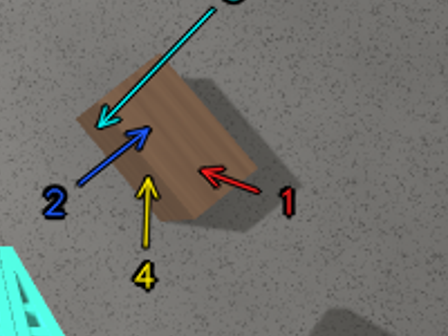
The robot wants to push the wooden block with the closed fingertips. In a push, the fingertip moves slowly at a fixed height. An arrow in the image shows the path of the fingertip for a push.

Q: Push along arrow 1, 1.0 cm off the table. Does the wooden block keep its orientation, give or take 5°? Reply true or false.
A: true
